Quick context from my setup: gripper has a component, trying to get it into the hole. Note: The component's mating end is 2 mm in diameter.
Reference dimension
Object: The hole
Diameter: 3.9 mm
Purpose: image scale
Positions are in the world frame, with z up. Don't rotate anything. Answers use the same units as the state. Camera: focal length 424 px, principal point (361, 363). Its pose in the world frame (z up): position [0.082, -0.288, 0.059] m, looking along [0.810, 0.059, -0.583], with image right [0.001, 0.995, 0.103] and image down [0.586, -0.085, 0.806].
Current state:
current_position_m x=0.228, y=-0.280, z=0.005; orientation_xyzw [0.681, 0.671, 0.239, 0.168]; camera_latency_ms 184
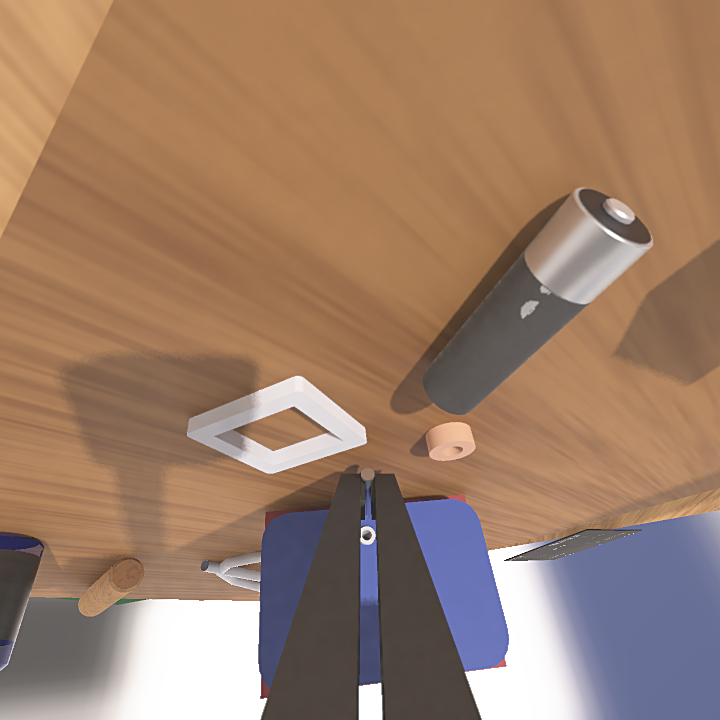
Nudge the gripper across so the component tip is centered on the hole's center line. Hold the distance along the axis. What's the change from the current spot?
x=0.000, y=0.000, z=0.003

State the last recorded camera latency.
184 ms
